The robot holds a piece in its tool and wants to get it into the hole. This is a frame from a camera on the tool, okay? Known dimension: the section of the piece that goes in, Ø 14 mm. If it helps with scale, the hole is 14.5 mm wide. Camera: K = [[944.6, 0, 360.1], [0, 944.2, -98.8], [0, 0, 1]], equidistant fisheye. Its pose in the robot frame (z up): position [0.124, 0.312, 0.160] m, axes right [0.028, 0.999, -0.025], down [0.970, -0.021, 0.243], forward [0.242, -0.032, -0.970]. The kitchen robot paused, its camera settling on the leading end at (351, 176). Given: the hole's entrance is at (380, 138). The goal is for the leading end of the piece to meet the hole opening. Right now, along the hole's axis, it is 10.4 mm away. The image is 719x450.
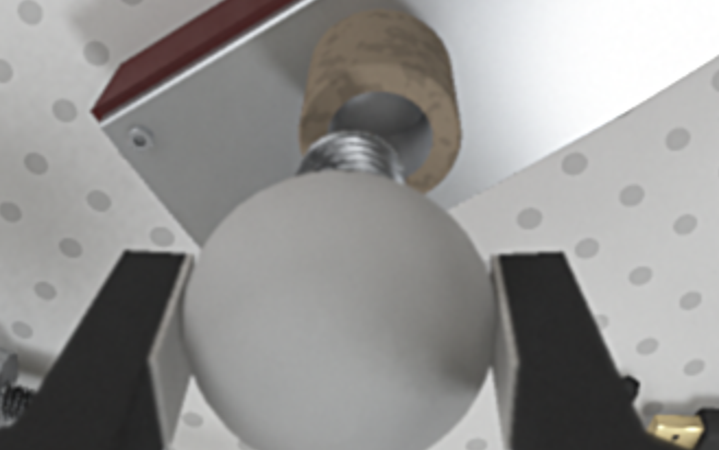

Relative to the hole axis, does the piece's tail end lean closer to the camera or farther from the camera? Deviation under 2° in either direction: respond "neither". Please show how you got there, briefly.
If it were straight, the piece would be seen about 31° from end-on
It's seen about 27° from end-on
Its tail end leans 31 - 27 = 4° closer to the camera, so its leading end points farther from the camera
So: closer
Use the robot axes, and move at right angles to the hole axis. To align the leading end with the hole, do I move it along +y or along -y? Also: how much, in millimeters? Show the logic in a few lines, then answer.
Move right ≈ 3.5 mm, along [0.06, 1.00, 0.00]
Move farther from the camera ≈ -0.1 mm, along [1.00, -0.06, 0.00]
y: 3.5 × 1.0 + -0.1 × -0.06 = 3.5 mm
So: 3.5 mm +y
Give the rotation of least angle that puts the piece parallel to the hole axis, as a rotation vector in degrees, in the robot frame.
[0, 3, 0]
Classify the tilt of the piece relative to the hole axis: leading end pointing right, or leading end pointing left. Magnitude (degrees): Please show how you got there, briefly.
Leading end at (351, 176)
30 mm back along its center line: (340, 312)
If it were straight, that would be at (341, 326)
The difference has a component of 1.0 px left
At about 10.12 px/mm, that's 1.0 / 10.12 = 0.1 mm
Its tail end leans asin(0.1 / 30) = 0° that way
So: 0°
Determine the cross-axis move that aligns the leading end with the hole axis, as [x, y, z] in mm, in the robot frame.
[0.1, 3.5, 0.0]
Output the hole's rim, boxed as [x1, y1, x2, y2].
[327, 91, 432, 183]
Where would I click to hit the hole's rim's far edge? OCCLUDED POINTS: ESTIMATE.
(377, 183)
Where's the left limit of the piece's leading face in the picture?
(298, 174)
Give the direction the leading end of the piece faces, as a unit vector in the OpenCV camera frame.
[0.03, -0.18, 0.98]
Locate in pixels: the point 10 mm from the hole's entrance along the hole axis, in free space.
(379, 175)
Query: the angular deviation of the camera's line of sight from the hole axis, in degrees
28
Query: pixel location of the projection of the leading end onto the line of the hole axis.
(379, 177)
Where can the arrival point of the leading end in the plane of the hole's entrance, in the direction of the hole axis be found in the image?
(354, 138)
